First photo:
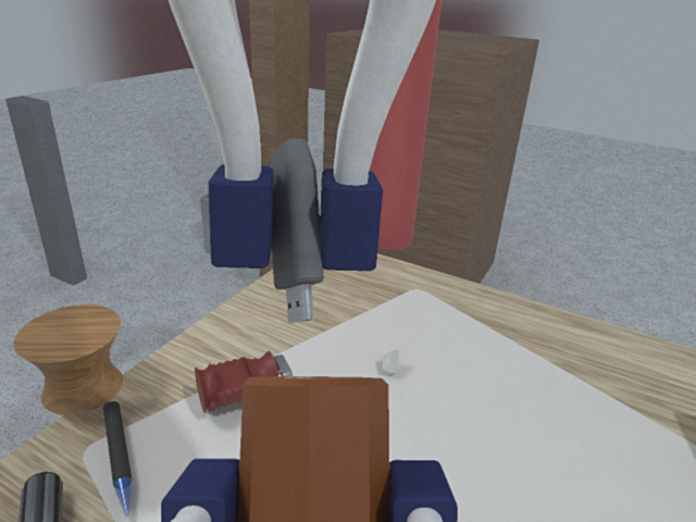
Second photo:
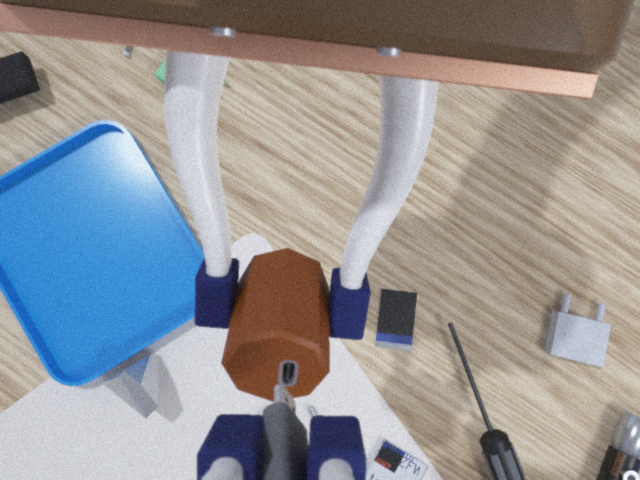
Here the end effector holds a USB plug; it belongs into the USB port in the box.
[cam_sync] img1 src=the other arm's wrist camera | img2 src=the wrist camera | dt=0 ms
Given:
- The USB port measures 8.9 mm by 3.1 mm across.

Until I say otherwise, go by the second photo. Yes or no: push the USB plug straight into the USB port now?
No. Tilt the USB plug's rear end 5.0 deg left and 2.7 deg to the far side, pivoting on its leading end. Roll it 30.6 deg clockwise, as seen from its rear end. Move the USB plug 5.5 mm to the far side. Then push it straight in.
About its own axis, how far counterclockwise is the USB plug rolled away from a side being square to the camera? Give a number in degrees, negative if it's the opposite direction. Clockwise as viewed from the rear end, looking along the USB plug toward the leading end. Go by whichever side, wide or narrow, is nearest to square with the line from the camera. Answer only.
+25.5
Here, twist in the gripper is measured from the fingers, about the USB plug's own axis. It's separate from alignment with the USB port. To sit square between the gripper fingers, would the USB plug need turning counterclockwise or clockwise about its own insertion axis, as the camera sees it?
Clockwise
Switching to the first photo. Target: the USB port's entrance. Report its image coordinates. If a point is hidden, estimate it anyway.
x=299, y=377
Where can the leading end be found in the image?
x=300, y=322
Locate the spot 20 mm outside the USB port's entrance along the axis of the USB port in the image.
x=301, y=277
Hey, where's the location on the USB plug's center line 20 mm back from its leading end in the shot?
x=294, y=220
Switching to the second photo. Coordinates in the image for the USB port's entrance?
x=288, y=373
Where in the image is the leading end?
x=284, y=394
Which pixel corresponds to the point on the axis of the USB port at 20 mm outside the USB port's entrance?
x=282, y=445
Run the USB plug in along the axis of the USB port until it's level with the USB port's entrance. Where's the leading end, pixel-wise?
x=287, y=359
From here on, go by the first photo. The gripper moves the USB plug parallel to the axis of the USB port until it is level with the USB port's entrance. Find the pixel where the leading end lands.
x=299, y=378
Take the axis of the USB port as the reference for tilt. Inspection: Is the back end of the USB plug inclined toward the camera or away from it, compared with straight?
The back end is inclined 2.3° toward the camera.
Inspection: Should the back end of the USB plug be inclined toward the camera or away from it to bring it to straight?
The back end should be inclined 2.3° away from the camera.
